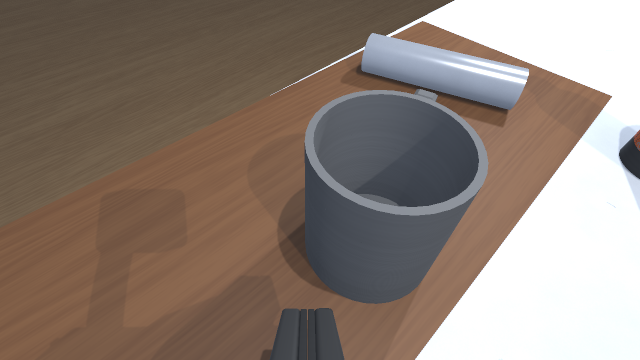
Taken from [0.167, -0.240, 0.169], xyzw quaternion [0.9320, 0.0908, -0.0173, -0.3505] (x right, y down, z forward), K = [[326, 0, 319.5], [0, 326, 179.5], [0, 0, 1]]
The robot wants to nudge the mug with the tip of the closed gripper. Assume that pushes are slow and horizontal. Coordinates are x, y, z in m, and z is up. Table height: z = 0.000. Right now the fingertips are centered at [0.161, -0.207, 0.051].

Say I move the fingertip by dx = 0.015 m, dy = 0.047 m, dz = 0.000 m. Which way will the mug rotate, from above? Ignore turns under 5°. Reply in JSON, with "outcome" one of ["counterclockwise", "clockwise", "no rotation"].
{"outcome": "no rotation"}
